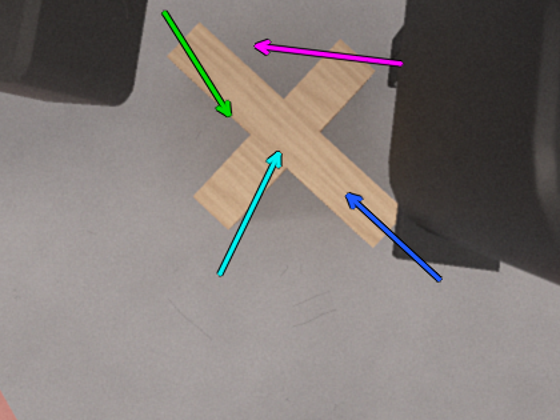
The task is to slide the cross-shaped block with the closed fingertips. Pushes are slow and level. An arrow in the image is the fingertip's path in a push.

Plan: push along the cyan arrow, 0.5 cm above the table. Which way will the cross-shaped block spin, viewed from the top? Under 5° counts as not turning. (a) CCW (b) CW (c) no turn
b
